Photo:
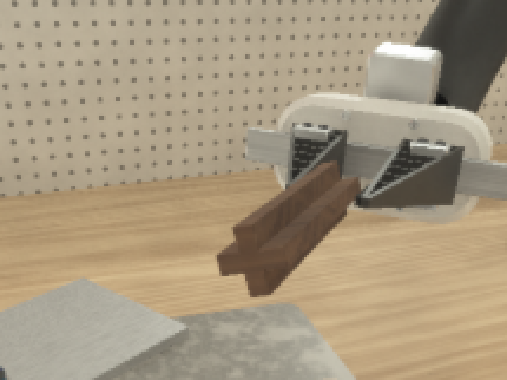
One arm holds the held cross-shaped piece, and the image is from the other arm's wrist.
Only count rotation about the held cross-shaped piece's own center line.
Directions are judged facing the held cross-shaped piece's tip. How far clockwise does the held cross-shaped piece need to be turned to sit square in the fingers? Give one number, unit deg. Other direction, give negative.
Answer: 18.8
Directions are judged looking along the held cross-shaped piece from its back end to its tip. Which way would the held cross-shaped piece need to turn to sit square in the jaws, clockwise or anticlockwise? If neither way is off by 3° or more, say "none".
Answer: Anticlockwise
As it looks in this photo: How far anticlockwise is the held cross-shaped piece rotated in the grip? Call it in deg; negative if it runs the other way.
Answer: 18.8
